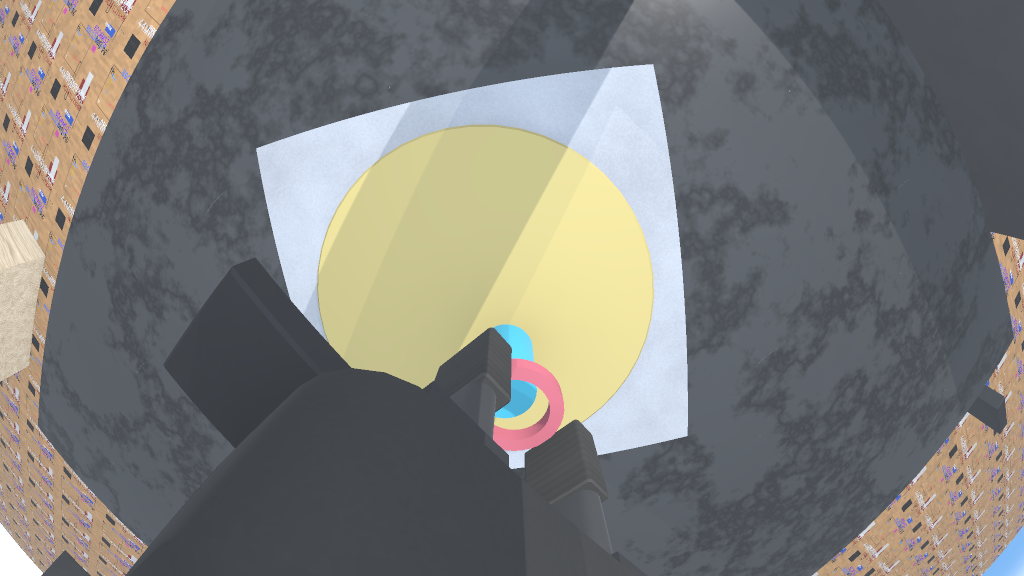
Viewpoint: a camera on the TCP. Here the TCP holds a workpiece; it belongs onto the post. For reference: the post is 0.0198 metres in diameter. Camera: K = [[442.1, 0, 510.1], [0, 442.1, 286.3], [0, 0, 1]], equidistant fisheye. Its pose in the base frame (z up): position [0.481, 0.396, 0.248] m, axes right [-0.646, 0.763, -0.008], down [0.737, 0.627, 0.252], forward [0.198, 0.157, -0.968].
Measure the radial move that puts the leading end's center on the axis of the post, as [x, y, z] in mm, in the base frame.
[1.8, -2.3, 0.0]
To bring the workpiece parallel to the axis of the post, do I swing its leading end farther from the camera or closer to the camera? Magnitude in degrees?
2° farther
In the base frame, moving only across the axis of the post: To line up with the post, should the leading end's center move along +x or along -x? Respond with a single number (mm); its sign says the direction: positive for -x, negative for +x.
-2
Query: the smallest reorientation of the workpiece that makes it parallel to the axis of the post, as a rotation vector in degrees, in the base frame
[1, -1, 0]
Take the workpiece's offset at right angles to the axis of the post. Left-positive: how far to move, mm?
3 mm
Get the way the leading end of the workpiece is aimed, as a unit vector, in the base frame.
[-0.02, -0.02, -1.00]
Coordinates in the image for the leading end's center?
(513, 401)
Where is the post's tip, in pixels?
(504, 390)
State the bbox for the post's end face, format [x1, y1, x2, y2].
[472, 361, 536, 418]
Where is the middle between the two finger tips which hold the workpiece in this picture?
(518, 404)
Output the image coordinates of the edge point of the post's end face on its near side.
(505, 361)
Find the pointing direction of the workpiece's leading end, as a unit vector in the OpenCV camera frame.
[0.01, -0.28, 0.96]
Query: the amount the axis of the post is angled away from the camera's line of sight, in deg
28
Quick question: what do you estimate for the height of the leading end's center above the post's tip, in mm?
6
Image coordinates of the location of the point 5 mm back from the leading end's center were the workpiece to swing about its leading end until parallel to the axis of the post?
(513, 410)
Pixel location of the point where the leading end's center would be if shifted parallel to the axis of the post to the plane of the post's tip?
(513, 391)
